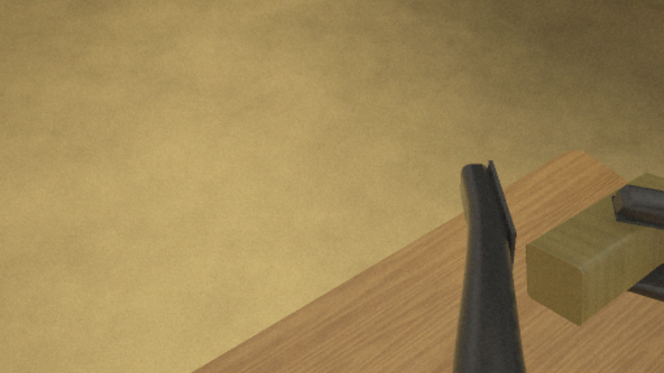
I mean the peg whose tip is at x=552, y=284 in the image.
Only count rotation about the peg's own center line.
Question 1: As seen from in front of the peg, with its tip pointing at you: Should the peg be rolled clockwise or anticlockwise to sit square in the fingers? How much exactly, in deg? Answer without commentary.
Clockwise, 23 degrees
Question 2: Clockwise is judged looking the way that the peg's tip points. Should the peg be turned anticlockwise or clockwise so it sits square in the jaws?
Anticlockwise
